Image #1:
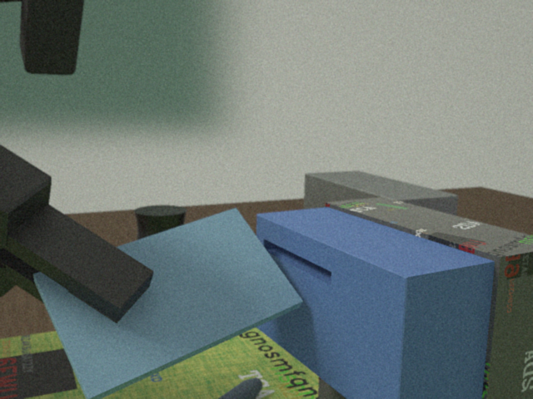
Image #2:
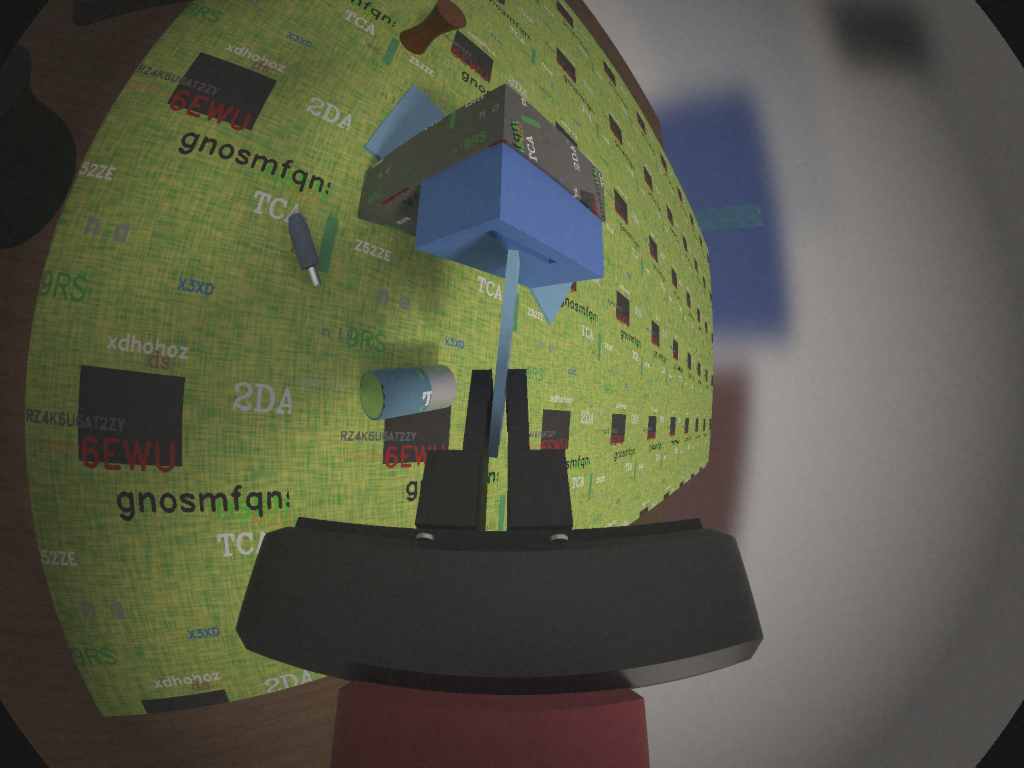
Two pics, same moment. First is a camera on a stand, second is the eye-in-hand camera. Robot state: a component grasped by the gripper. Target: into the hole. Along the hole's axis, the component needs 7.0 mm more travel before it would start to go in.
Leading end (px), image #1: [266, 255]
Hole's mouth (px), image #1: [294, 259]
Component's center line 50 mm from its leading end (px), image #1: [138, 304]
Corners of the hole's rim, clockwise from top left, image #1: [263, 238], [331, 271], [330, 285], [263, 250]
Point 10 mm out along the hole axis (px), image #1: [269, 263]
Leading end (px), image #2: [514, 259]
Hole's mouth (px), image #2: [524, 248]
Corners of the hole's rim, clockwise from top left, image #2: [483, 232], [493, 230], [557, 262], [548, 263]
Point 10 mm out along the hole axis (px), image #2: [524, 270]
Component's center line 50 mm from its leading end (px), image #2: [502, 380]
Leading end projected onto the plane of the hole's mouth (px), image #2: [515, 243]
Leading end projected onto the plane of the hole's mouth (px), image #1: [283, 252]
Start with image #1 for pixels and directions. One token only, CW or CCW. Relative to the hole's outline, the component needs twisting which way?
CCW
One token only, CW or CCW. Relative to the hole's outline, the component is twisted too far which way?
CW
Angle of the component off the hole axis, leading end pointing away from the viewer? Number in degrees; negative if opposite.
2
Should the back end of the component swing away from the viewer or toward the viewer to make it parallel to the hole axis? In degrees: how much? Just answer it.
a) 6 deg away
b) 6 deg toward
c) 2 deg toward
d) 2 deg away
d
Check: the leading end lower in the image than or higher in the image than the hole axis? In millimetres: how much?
Higher, 3.1 mm
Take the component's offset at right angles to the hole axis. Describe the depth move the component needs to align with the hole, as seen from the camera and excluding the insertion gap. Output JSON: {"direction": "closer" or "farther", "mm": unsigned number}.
{"direction": "closer", "mm": 6.8}
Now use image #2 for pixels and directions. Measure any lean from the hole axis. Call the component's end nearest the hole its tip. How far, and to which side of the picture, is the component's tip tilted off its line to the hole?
5° to the right
